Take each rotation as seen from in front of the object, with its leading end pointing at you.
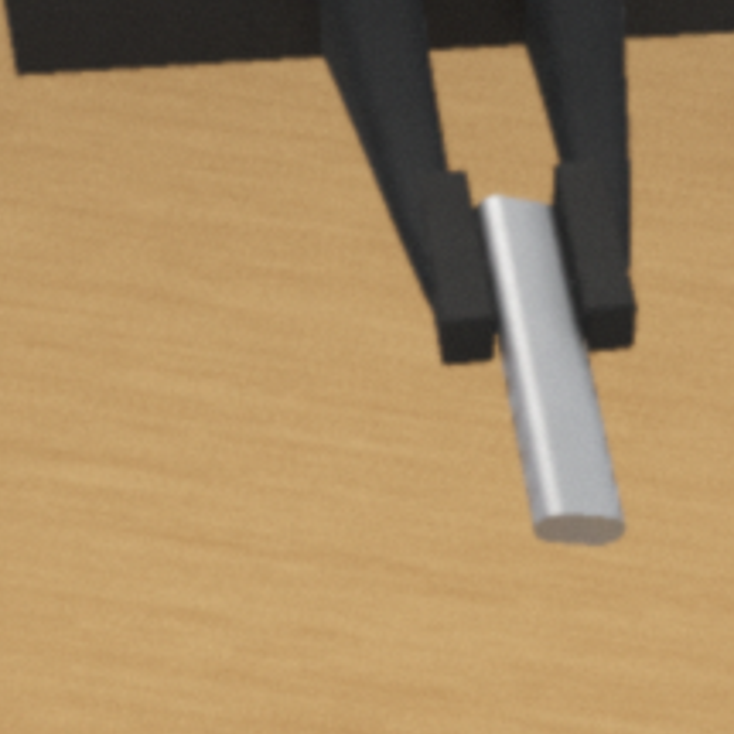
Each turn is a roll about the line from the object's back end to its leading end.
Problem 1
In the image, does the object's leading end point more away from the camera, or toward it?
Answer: toward
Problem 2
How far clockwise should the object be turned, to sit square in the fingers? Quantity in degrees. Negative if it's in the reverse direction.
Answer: -18
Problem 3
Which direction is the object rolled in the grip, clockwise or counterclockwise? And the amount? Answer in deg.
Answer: 18 degrees clockwise
